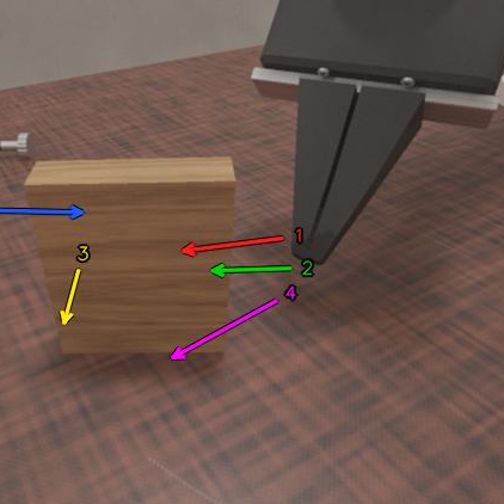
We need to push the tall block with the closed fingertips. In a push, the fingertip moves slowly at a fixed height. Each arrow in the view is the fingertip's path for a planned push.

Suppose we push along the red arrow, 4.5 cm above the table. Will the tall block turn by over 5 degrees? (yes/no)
no
